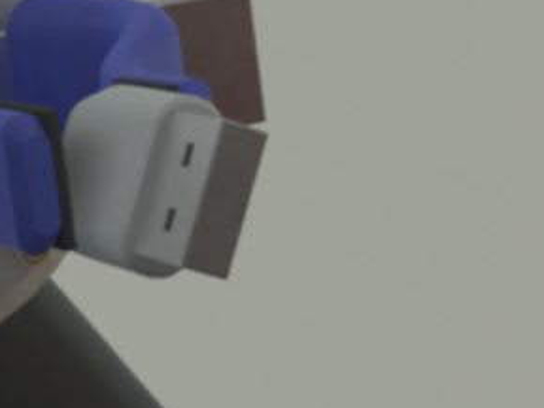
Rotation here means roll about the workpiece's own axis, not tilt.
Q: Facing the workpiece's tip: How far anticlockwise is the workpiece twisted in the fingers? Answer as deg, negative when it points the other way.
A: -26
